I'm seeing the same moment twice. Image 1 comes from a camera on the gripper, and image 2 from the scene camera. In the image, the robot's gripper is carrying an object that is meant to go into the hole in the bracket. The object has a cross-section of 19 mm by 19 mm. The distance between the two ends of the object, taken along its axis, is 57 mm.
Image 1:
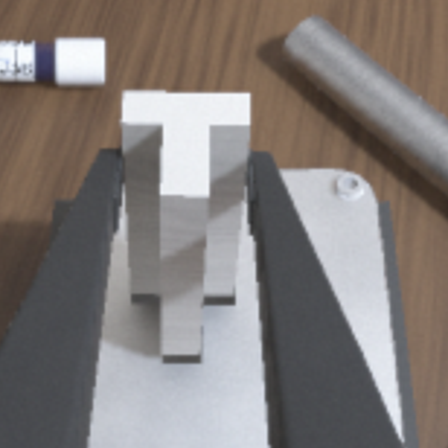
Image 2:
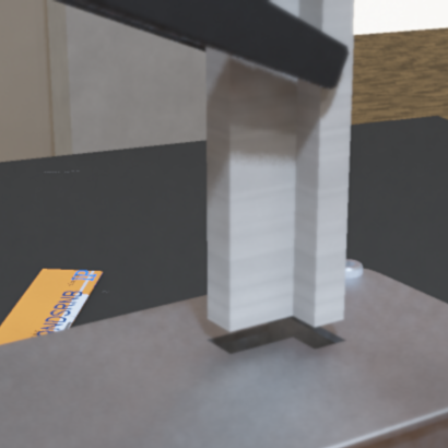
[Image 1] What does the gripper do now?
It's lined up and straight, so slide it straight in.
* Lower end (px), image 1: (181, 310)
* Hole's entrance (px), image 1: (182, 318)
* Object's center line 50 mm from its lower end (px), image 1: (185, 169)
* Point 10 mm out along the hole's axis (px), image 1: (183, 295)
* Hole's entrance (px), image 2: (266, 334)
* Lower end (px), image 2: (265, 313)
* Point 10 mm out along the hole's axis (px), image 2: (266, 279)
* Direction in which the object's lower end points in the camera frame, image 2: [0.00, 0.93, 0.36]
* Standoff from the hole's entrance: 4 mm
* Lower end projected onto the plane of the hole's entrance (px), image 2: (264, 333)
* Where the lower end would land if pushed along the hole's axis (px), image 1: (181, 318)
